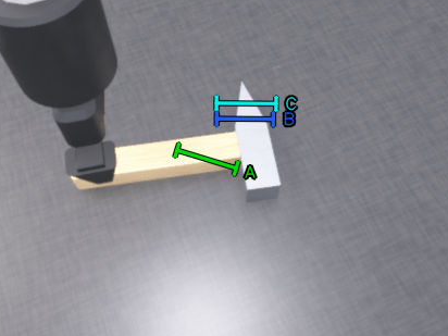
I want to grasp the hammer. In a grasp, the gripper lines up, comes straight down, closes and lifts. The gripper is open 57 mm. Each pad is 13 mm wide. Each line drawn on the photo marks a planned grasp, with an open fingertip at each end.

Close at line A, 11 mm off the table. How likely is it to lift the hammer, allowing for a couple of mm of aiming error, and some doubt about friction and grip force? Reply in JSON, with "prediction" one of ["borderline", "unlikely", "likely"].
{"prediction": "unlikely"}
